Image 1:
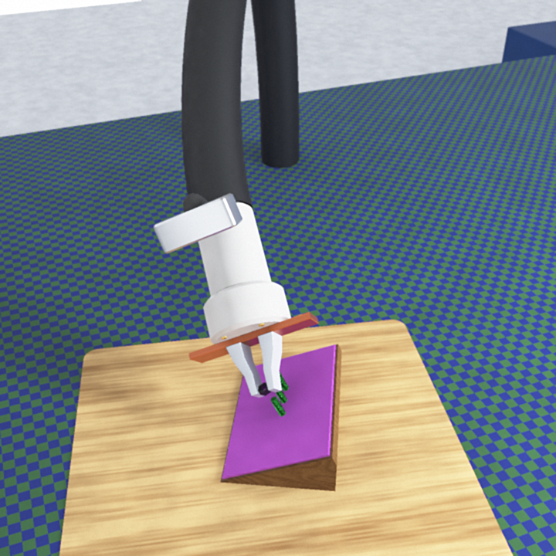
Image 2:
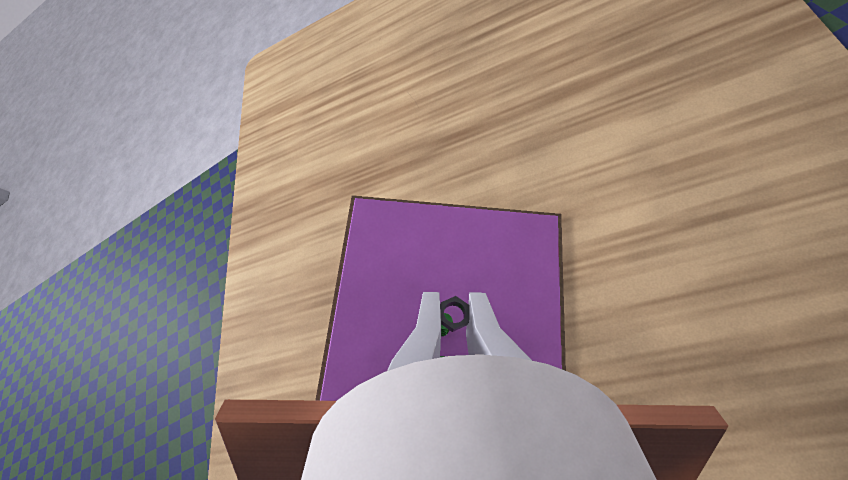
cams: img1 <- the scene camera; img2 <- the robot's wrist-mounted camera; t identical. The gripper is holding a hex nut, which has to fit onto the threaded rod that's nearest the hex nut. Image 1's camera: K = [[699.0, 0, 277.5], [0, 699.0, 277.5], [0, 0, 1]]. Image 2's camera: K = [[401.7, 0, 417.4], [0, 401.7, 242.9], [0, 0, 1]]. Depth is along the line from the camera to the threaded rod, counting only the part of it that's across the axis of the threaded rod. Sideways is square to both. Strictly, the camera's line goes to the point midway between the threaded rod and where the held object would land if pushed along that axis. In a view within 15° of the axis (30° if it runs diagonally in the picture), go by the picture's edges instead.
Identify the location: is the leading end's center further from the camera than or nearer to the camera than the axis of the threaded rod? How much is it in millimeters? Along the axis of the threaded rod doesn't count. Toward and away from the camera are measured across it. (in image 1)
1 mm further
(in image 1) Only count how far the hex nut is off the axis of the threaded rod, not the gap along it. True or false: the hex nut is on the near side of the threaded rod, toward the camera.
False
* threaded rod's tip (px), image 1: [273, 398]
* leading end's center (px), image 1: [266, 391]
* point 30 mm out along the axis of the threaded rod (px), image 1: [258, 373]
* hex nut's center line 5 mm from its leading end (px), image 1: [263, 387]
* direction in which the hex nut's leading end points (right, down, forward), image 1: [0.43, 0.73, 0.53]
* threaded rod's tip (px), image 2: [444, 320]
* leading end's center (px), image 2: [453, 315]
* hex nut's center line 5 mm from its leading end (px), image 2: [454, 312]
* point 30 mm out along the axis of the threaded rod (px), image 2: [450, 303]
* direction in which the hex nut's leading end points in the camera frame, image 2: [-0.02, 0.40, 0.92]
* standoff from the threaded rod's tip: 10 mm
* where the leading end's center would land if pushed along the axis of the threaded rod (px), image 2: [451, 321]
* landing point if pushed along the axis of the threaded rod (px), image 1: [271, 399]
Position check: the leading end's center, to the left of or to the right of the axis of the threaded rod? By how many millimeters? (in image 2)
2 mm right
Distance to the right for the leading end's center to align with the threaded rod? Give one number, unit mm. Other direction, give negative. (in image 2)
-2
